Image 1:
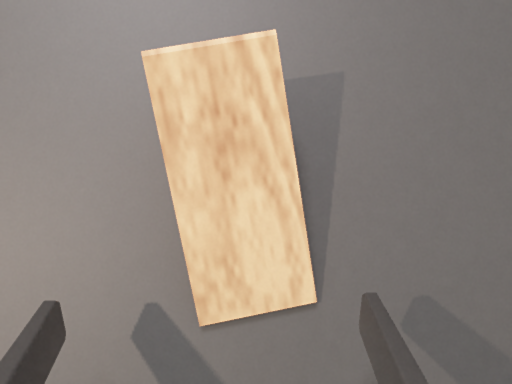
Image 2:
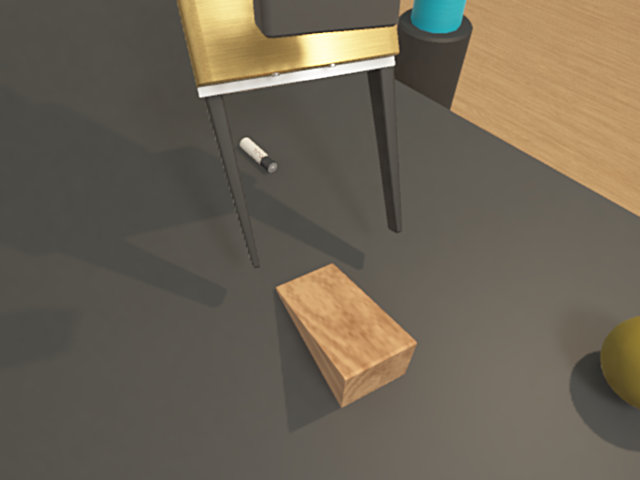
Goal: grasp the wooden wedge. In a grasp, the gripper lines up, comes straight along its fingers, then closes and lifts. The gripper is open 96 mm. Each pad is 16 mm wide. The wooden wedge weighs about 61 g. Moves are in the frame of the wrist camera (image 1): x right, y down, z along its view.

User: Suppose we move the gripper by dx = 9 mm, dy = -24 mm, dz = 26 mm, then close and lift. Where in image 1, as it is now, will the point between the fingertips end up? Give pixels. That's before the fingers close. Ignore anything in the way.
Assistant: (243, 233)

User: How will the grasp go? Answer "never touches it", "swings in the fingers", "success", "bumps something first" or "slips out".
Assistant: success
